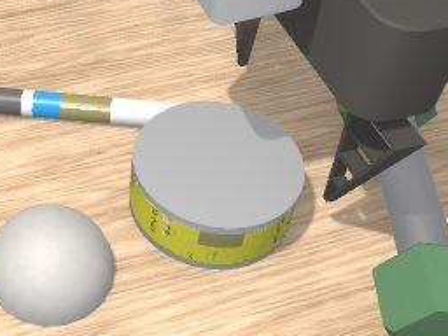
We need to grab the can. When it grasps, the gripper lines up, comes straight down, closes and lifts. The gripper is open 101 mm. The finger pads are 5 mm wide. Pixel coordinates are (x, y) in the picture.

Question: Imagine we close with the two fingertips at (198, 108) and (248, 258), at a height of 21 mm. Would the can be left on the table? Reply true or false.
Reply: false
